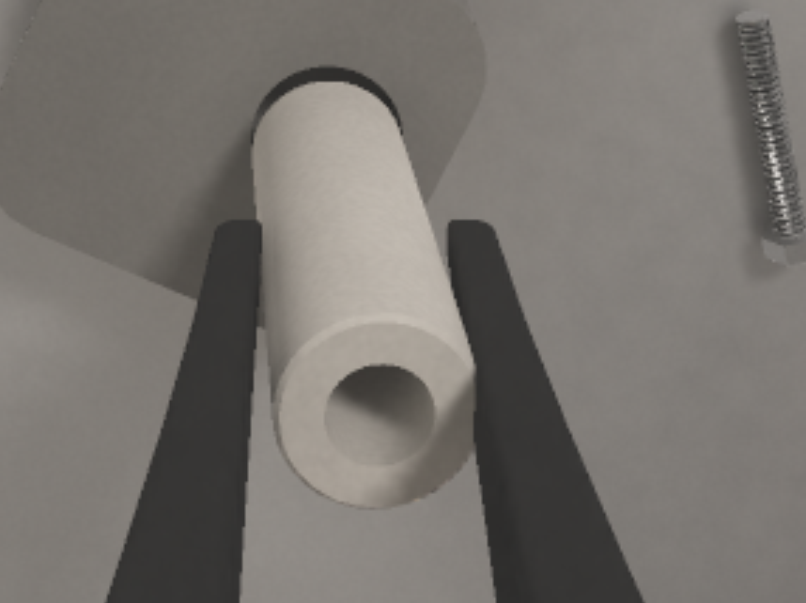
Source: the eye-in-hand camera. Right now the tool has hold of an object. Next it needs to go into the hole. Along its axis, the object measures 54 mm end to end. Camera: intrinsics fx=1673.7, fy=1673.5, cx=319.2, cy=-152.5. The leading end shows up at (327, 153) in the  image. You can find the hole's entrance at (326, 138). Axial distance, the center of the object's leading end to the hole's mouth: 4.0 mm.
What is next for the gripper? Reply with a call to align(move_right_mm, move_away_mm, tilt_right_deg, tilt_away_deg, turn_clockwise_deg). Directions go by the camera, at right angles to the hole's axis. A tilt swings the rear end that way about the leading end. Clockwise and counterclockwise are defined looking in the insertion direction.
align(0.1, 0.0, -2, 1, 0)
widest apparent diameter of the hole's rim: 152 px
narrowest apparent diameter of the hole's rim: 142 px
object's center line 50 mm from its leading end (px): (374, 387)
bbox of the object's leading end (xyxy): [252, 81, 402, 223]
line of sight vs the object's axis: 22 deg
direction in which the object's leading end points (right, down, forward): [-0.07, -0.19, 0.98]
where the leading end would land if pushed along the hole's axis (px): (326, 138)
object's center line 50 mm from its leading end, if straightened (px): (347, 403)
